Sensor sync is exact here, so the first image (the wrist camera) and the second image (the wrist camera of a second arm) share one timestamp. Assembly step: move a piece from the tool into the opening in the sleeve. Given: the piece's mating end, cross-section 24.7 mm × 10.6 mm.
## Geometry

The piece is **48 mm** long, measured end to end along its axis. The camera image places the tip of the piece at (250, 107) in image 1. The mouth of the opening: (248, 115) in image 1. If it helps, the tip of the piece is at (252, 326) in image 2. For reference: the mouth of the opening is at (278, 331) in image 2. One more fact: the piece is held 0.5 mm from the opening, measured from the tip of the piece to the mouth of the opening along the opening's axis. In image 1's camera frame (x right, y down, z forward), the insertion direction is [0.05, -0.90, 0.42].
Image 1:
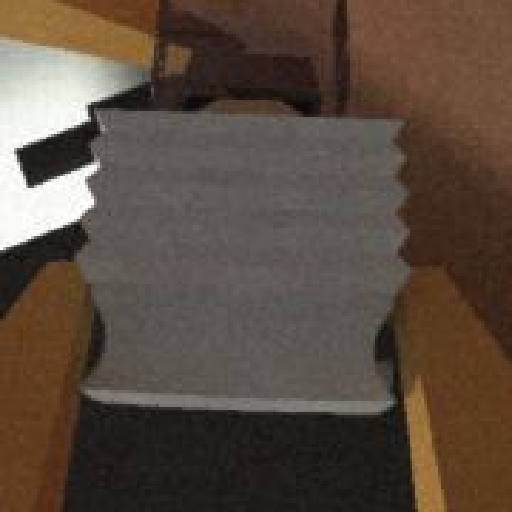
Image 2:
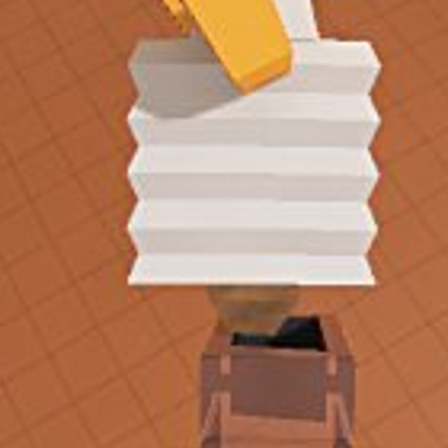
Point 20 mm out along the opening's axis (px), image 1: (243, 227)
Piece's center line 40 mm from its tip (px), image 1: (239, 352)
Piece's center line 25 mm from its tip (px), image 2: (254, 133)
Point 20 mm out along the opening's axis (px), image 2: (281, 176)
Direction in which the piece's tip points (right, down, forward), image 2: [-0.01, 0.98, 0.20]
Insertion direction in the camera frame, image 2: [-0.01, 0.98, 0.20]
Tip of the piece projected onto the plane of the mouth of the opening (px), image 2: (252, 330)
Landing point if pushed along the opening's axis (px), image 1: (250, 105)
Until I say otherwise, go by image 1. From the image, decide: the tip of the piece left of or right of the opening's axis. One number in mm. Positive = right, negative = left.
0.2
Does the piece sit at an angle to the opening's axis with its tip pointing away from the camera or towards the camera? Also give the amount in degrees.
0°
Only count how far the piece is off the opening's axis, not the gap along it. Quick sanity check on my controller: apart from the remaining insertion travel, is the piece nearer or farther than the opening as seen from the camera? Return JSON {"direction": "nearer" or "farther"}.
{"direction": "nearer"}
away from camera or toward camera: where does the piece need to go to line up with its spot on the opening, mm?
away from camera, 3.4 mm
